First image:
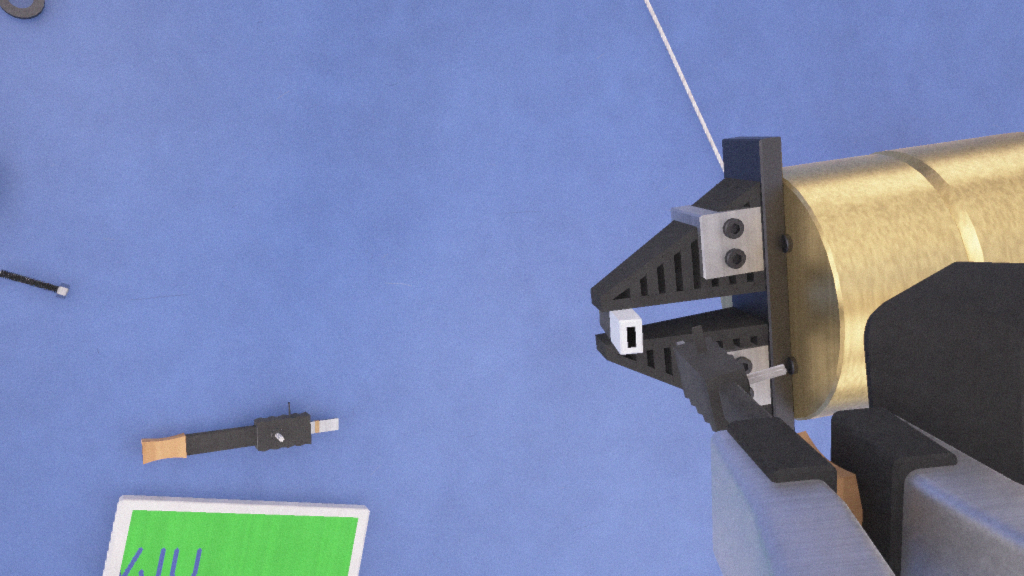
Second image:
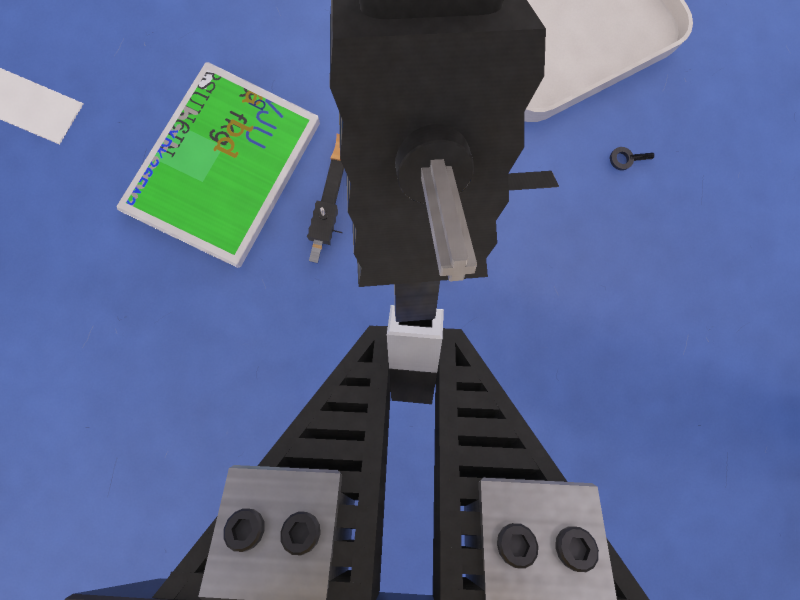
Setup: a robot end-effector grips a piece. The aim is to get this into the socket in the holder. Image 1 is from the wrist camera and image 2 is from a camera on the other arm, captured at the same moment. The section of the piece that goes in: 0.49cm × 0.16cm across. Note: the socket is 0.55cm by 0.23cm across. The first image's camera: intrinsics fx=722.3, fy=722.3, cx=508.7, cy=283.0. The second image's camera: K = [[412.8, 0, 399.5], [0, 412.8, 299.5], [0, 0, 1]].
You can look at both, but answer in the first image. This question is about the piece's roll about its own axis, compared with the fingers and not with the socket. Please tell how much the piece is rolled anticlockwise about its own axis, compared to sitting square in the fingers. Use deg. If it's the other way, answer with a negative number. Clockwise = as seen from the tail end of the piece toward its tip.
11
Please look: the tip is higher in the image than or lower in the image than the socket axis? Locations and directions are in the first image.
Higher
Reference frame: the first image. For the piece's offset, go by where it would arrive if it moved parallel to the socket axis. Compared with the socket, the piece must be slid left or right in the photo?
Left
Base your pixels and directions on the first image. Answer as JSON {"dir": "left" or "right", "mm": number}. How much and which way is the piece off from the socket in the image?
{"dir": "right", "mm": 8.4}
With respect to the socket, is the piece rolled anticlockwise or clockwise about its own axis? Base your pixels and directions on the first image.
Anticlockwise
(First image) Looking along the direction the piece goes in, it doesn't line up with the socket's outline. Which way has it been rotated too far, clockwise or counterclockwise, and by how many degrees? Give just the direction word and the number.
counterclockwise 11
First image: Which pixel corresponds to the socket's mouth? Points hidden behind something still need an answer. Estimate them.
[631, 337]
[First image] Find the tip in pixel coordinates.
[681, 350]
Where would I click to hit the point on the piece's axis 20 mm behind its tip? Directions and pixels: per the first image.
[708, 378]
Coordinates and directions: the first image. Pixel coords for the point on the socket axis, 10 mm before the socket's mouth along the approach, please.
[640, 348]
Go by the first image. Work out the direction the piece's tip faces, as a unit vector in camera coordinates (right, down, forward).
[-0.05, -0.20, 0.98]
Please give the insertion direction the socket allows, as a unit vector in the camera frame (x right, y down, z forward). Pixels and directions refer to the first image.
[-0.06, -0.20, 0.98]
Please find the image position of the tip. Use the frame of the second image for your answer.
[414, 315]
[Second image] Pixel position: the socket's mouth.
[415, 320]
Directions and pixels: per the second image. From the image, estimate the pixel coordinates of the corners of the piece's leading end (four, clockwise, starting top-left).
[394, 311], [433, 308], [435, 319], [395, 322]
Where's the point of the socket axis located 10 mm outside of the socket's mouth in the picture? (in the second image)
[417, 284]
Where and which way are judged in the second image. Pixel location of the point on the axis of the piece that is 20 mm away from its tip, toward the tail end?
[421, 186]
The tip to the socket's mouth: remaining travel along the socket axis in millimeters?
15.0 mm
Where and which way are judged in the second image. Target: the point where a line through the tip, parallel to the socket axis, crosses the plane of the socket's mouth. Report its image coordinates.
[412, 367]
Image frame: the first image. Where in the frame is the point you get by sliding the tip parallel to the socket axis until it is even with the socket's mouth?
[664, 333]
